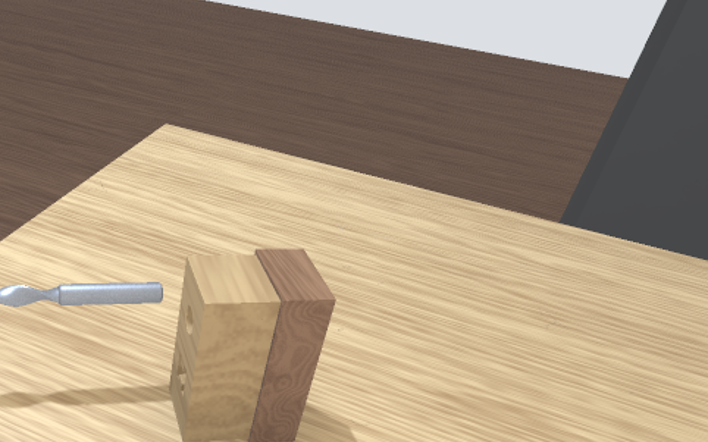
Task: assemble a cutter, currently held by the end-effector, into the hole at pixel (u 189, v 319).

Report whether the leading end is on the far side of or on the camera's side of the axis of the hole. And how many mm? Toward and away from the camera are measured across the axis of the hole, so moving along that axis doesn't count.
Can't tell exactly from this view: probably between 29 mm to the far side and 41 mm to the far side. I'd look again from closer, or from another side.

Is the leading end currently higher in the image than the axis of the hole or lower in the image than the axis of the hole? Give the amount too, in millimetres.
Higher, 13 mm

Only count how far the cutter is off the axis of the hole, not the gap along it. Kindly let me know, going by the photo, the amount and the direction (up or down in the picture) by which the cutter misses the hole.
Up, 13 mm

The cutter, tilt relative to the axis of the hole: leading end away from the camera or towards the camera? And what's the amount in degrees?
0°

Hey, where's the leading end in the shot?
[161, 292]

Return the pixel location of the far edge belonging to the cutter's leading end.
[159, 292]

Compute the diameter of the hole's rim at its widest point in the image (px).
28 px

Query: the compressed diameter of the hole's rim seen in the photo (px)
6 px

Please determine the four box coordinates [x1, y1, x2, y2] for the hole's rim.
[186, 305, 192, 333]

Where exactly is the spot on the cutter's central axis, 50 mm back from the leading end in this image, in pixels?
[59, 294]

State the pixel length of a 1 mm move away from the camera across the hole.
0.5

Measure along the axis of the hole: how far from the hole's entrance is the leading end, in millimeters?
6 mm

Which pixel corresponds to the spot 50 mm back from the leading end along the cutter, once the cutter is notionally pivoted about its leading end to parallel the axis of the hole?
[59, 294]

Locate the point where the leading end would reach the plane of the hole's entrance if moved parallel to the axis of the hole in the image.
[172, 292]
